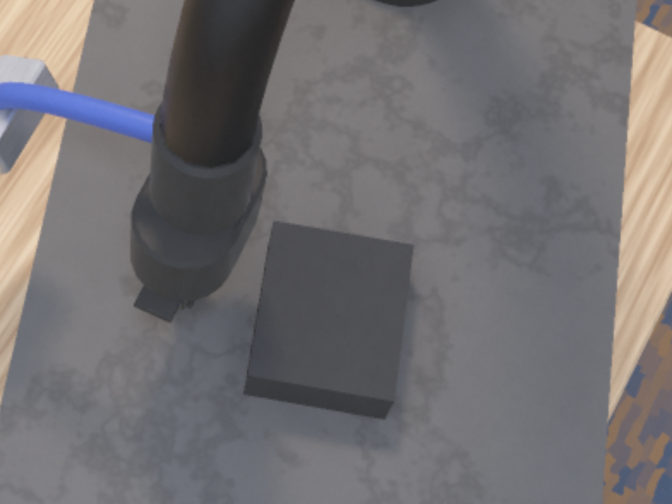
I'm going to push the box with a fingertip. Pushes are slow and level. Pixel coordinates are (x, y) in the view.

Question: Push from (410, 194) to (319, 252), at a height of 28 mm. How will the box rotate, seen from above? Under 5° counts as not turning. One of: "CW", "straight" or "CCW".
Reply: CCW
